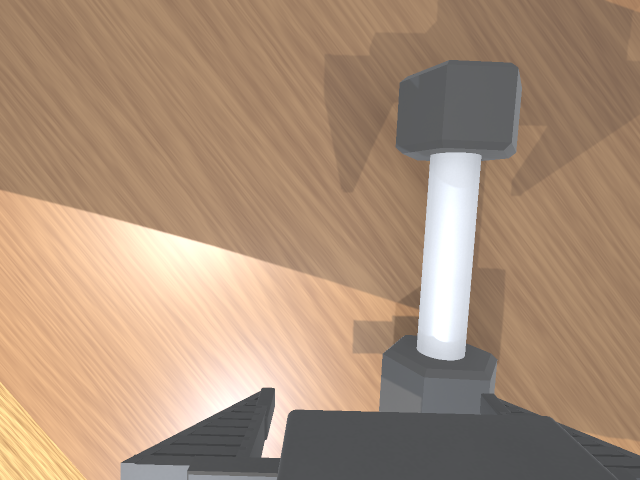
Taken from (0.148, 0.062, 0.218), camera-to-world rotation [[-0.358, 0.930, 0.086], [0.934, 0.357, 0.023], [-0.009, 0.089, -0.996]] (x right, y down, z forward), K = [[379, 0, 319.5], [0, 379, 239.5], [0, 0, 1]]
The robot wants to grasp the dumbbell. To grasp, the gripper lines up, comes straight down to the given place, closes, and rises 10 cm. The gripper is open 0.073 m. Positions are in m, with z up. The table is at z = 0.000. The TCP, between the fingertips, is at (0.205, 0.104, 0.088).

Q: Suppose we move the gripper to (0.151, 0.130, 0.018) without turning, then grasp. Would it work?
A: Yes.

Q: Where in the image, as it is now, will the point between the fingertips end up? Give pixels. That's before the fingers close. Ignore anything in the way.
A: (442, 257)

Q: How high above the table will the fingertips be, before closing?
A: 0.018 m
